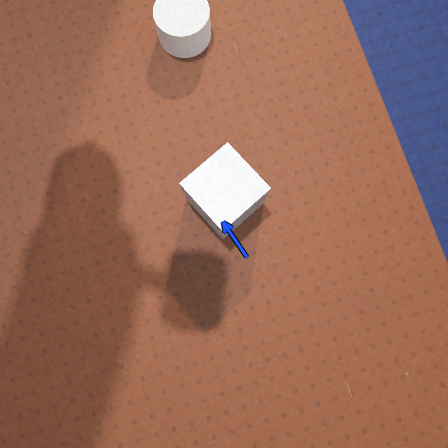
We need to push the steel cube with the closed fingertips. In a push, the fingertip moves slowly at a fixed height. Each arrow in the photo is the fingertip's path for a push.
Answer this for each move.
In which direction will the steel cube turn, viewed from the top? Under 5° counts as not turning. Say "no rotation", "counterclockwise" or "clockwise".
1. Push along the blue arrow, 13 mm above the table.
clockwise
